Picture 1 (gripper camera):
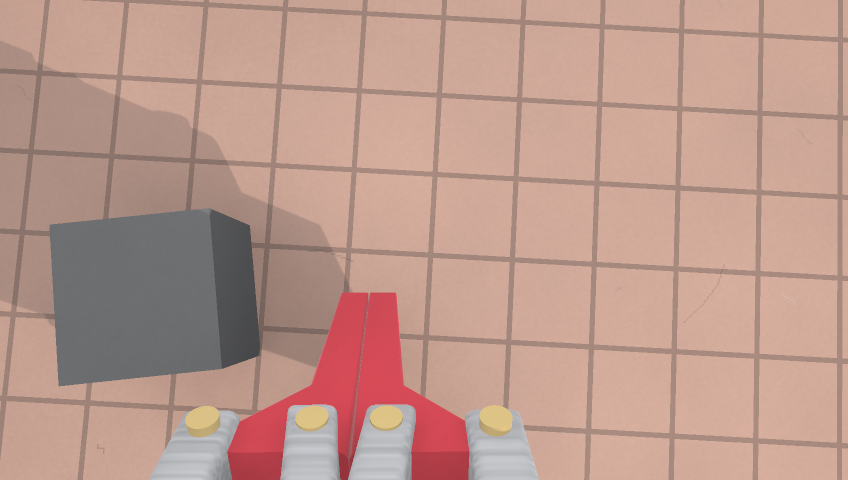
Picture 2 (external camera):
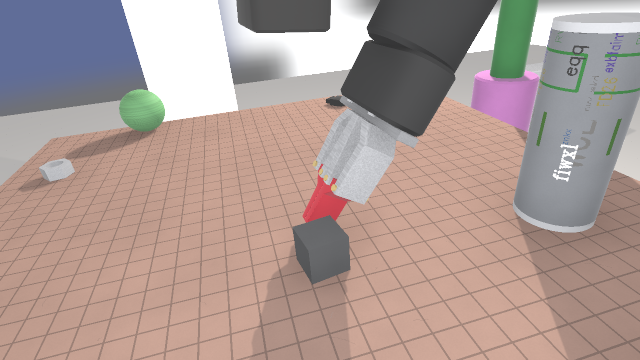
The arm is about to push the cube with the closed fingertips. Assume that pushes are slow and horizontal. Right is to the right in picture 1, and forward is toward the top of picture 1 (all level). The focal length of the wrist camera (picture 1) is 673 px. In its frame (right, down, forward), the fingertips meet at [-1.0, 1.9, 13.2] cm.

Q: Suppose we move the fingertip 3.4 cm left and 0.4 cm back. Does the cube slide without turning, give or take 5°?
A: No.
